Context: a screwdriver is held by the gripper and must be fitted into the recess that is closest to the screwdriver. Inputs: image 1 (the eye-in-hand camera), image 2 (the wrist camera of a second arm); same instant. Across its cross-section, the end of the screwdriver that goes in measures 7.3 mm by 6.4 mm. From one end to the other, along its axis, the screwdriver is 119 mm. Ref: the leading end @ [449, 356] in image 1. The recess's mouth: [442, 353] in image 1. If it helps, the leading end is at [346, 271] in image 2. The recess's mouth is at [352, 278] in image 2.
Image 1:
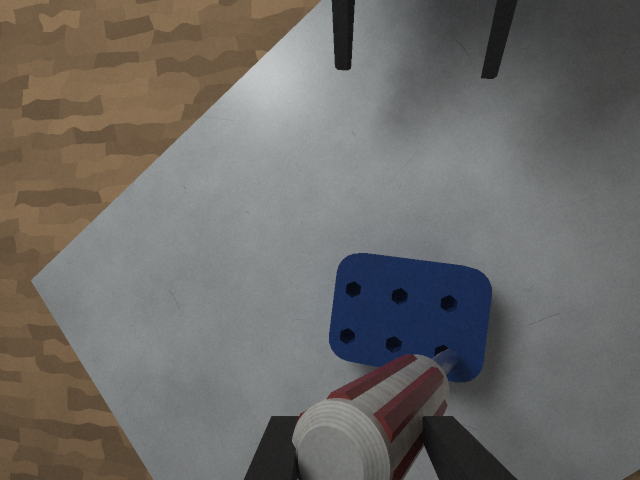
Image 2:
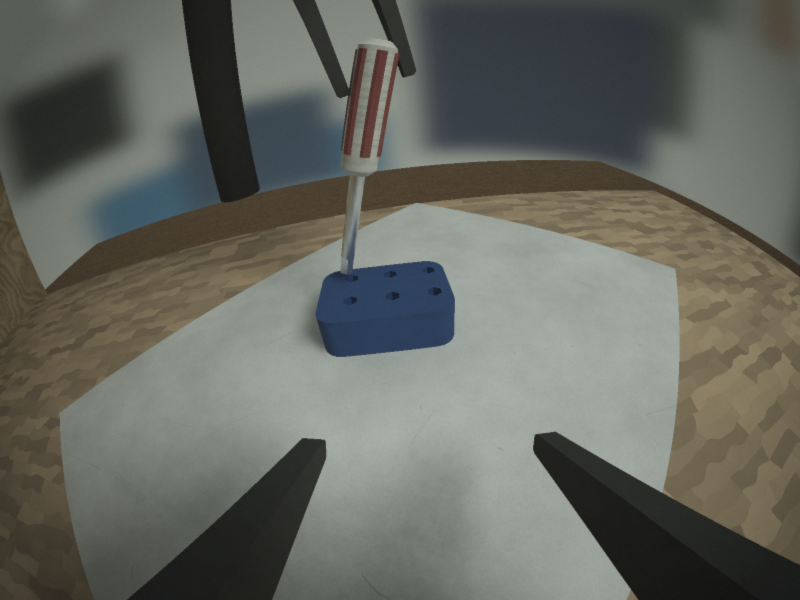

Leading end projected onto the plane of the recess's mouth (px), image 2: [347, 279]
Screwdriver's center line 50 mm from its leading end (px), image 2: [356, 185]
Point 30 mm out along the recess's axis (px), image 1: [449, 375]

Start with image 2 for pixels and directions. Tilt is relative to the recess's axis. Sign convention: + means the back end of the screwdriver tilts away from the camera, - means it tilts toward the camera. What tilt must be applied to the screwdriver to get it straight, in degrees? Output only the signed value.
+7

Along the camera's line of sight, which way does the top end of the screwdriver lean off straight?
Toward the camera
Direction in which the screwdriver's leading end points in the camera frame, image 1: [0.45, 0.13, 0.88]
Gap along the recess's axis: 5 mm

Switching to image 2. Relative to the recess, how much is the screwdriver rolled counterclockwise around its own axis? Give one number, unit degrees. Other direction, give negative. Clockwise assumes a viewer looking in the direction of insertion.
+7

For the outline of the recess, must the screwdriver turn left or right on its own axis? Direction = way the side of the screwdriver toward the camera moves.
Left
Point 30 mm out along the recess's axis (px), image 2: [343, 228]
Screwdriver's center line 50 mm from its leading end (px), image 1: [425, 379]

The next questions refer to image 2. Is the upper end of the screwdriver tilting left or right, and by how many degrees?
Right, 14 degrees

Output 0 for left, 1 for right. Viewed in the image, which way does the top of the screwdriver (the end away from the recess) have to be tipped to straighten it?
0
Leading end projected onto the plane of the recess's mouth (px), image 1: [448, 353]
